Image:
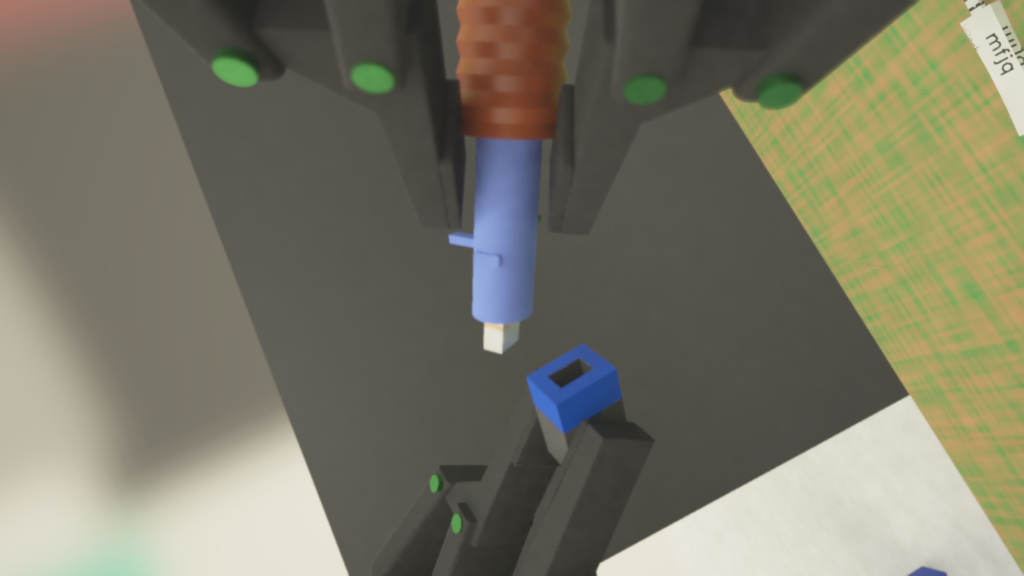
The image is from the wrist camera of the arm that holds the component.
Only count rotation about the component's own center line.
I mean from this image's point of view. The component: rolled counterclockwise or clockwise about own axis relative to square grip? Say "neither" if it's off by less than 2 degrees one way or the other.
Clockwise
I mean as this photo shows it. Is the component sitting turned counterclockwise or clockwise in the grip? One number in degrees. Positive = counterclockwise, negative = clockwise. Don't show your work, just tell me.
-27
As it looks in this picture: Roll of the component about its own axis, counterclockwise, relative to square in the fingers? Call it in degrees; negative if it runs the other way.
-27
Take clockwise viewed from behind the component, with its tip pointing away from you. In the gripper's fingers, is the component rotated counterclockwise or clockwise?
Clockwise
